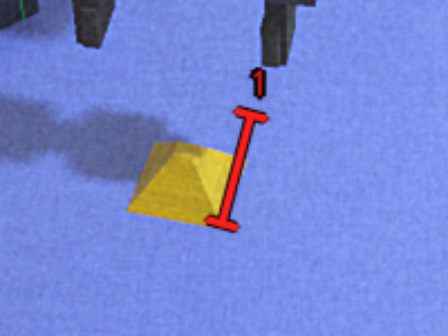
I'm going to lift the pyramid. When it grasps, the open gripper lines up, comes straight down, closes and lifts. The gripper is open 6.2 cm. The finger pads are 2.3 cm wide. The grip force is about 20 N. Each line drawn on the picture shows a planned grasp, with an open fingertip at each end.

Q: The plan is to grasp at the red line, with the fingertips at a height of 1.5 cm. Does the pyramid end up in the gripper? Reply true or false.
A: false
